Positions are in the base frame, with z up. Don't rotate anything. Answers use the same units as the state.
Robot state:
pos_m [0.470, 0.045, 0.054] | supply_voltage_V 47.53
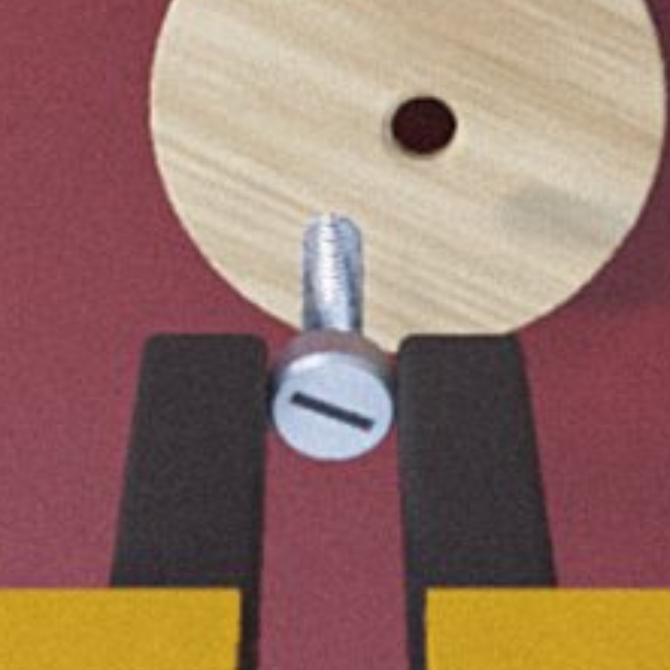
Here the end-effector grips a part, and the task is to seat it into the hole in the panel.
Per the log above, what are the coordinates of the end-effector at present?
[0.470, 0.045, 0.054]
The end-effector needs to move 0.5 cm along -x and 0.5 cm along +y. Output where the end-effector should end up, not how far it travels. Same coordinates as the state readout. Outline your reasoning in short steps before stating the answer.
Now at [0.470, 0.045, 0.054]
Move by [-0.005, 0.005, 0.000]
x: 0.470 - 0.005 = 0.465
y: 0.045 + 0.005 = 0.050
z: 0.054 + 0.000 = 0.054
=> [0.465, 0.050, 0.054]
